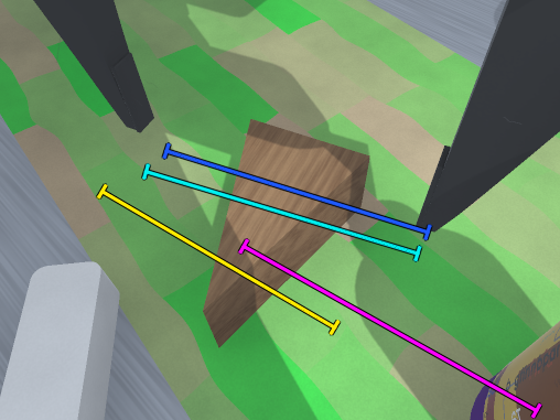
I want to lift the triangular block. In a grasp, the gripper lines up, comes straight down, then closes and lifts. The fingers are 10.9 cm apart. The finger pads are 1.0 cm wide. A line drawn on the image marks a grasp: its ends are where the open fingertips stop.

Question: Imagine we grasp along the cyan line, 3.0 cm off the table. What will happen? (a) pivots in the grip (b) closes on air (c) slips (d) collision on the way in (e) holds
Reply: e
